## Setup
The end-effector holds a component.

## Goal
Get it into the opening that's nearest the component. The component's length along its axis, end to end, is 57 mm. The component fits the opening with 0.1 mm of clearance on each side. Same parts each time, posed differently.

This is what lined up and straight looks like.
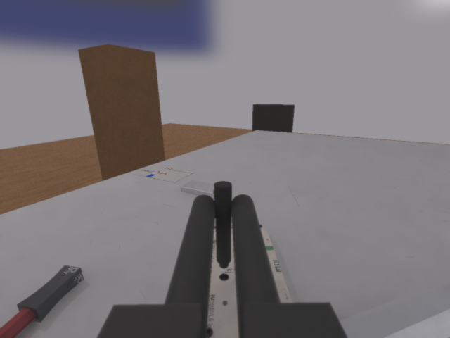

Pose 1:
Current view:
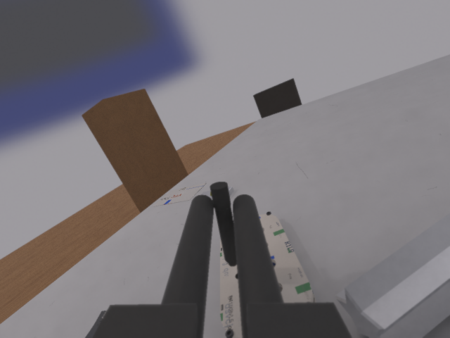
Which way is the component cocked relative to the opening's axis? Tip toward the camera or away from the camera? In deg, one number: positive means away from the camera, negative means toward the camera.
6.8
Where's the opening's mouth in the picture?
(239, 275)
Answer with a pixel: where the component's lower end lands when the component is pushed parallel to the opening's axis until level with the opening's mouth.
(238, 274)
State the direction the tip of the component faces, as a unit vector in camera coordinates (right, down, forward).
[0.16, 0.93, 0.34]
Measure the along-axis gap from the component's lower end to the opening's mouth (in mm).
9.8 mm

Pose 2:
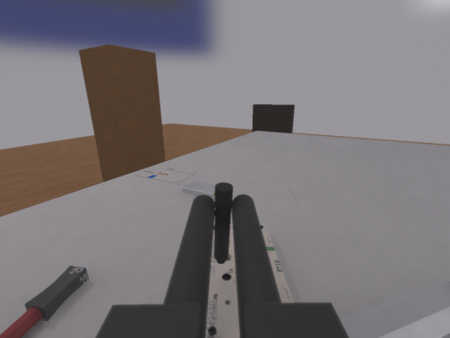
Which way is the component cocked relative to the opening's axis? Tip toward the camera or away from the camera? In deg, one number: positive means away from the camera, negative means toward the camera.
6.7
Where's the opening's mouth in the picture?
(226, 277)
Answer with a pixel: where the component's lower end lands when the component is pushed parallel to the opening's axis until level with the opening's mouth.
(221, 274)
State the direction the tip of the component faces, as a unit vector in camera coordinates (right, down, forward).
[-0.04, 0.91, 0.42]
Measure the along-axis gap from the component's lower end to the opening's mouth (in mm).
11.8 mm

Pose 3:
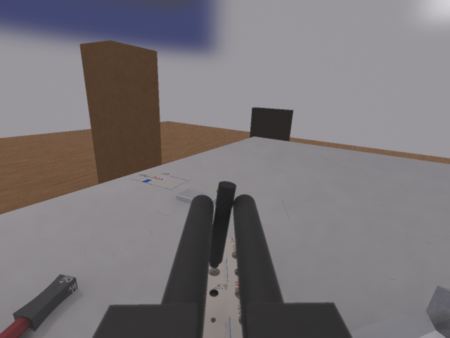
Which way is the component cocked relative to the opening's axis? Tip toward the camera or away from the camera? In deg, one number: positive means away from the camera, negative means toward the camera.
-0.1
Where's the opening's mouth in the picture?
(213, 293)
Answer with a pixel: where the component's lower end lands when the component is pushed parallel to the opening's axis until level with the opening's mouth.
(212, 295)
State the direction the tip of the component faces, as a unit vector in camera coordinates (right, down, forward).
[-0.15, 0.94, 0.30]
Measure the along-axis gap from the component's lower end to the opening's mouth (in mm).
25.9 mm
